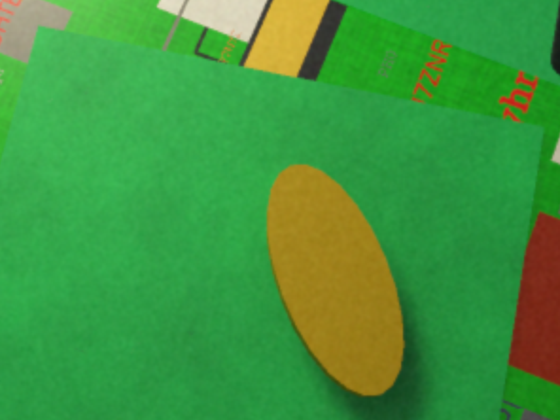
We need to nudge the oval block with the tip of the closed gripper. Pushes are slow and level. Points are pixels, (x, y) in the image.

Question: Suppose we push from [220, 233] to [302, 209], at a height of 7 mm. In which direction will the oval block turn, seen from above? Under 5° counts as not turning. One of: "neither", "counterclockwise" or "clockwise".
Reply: clockwise
